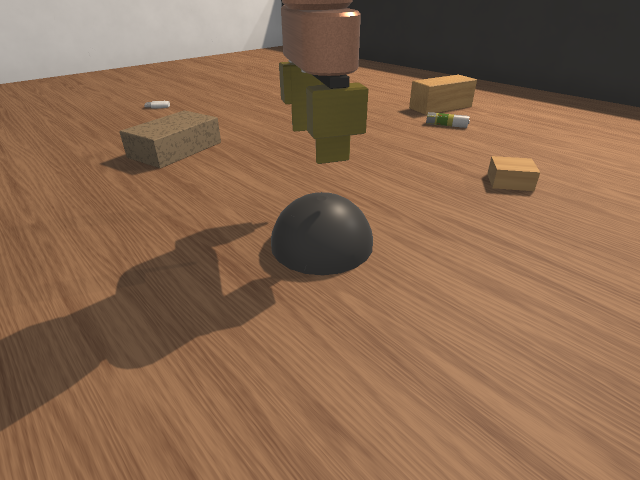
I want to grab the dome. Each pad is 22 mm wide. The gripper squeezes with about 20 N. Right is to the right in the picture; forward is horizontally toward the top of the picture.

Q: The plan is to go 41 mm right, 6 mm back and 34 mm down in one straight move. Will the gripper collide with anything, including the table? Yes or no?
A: No
